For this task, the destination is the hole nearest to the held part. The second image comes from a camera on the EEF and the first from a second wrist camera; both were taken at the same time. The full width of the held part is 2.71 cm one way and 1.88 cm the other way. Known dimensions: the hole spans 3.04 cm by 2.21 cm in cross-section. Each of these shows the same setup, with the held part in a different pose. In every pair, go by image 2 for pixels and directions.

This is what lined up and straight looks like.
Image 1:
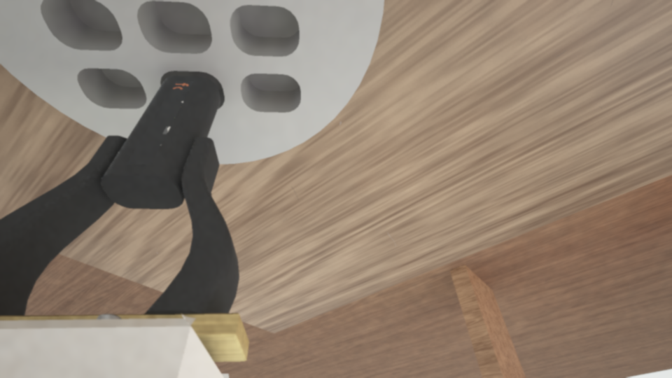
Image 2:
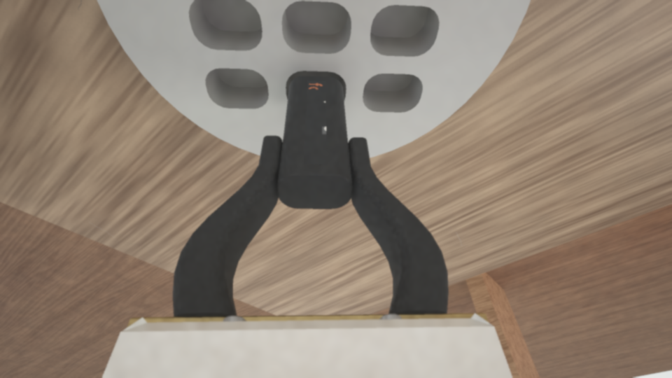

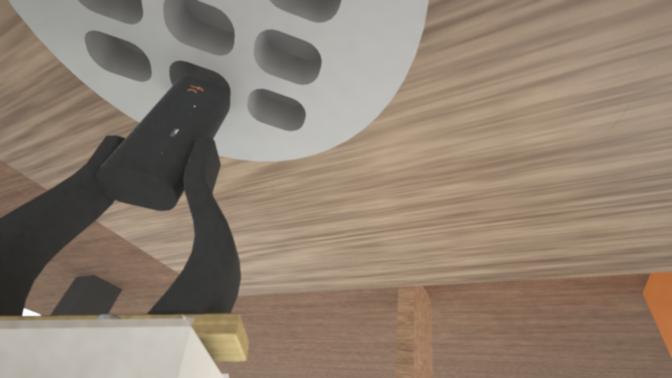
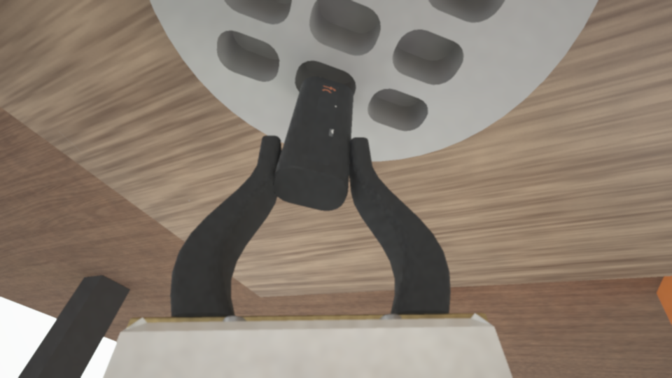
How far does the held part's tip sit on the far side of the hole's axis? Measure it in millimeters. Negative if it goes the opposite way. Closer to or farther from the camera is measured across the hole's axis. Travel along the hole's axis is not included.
+5.2
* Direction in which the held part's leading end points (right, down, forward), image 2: [0.07, -0.69, 0.72]
